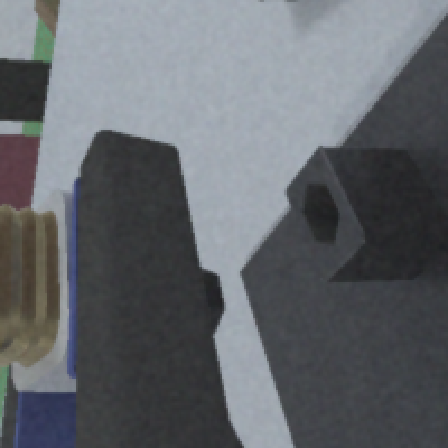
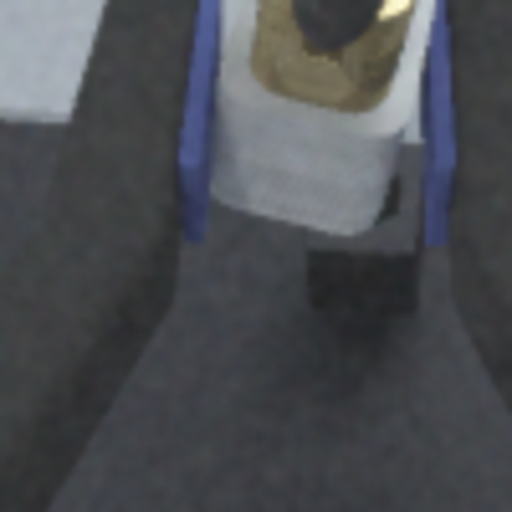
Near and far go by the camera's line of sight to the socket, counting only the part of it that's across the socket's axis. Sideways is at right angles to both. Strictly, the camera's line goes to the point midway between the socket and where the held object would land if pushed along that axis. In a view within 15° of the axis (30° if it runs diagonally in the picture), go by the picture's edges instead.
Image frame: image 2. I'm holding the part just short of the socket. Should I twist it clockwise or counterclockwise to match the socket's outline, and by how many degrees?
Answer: Counterclockwise, 6 degrees.
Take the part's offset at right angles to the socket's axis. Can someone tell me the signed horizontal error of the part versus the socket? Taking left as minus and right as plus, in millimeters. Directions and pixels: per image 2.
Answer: -7.3 mm
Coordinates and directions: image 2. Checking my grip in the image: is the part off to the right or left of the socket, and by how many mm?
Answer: Left, 7.3 mm
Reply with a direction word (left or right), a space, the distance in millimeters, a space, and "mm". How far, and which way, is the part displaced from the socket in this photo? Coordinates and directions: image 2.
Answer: left 7.3 mm
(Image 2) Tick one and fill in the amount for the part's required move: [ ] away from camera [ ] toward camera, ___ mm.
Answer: Away from camera, 7.9 mm
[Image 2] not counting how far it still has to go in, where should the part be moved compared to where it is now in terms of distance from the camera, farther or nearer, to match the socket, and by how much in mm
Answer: farther, 7.9 mm
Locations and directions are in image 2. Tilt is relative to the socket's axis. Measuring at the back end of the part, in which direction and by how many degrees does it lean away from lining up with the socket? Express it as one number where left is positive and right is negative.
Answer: -10°
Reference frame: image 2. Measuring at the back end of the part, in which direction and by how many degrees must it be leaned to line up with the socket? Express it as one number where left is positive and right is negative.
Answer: +10°
